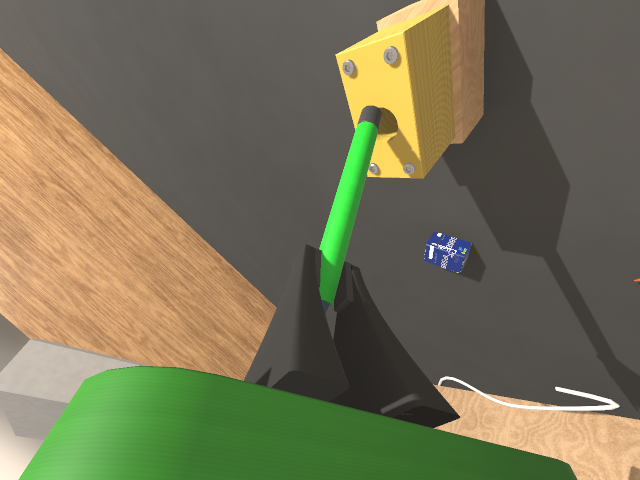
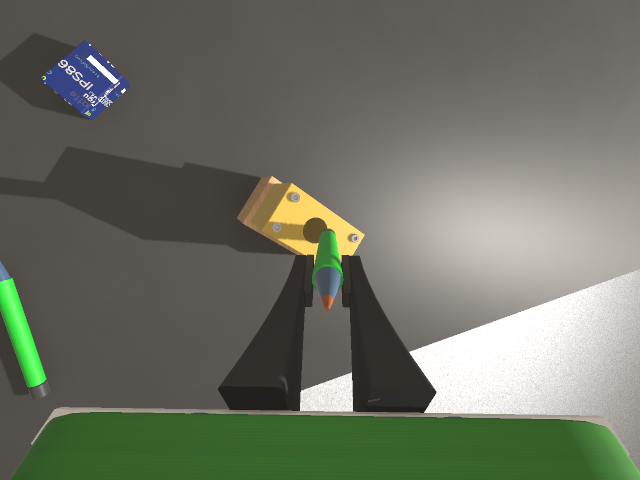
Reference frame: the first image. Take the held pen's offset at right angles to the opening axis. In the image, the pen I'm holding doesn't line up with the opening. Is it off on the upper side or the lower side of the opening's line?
upper
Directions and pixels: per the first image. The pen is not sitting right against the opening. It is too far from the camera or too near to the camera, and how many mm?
Too near to the camera, by 2.2 mm.
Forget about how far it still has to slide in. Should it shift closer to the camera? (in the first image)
No
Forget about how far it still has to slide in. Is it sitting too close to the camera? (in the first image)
Yes
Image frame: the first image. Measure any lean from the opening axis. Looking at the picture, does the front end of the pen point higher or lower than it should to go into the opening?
higher
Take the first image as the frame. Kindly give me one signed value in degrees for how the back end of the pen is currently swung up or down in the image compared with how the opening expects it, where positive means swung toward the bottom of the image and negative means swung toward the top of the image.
+24°
